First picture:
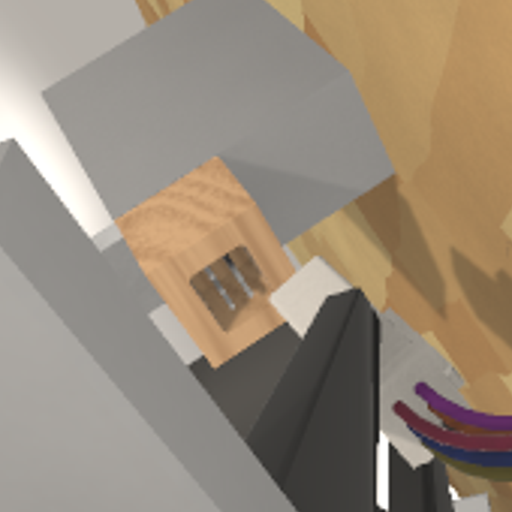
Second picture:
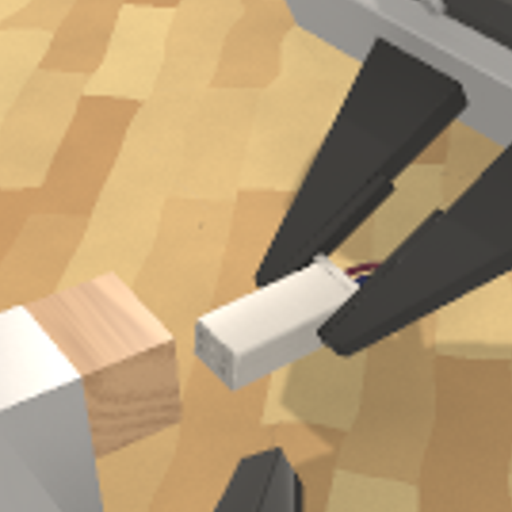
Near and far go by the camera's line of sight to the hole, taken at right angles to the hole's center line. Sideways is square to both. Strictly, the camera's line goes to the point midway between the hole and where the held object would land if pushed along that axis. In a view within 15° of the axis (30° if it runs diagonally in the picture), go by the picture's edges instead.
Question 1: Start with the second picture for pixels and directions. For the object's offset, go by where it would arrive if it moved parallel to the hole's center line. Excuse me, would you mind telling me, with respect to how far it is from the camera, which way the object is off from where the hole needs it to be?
Too far from the camera
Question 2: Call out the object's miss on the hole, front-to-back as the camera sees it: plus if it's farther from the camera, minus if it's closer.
+5 mm
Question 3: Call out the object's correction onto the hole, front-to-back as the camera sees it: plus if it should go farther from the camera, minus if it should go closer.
-5 mm
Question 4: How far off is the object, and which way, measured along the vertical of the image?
5 mm toward the bottom
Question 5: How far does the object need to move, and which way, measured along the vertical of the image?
5 mm toward the top
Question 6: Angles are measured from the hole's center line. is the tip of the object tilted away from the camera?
no
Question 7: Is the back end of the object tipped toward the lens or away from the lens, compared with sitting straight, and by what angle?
Away from the lens, 6.7°
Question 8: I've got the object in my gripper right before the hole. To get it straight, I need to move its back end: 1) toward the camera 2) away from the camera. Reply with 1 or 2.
1
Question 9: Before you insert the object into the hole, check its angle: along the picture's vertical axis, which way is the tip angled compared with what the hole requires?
Down
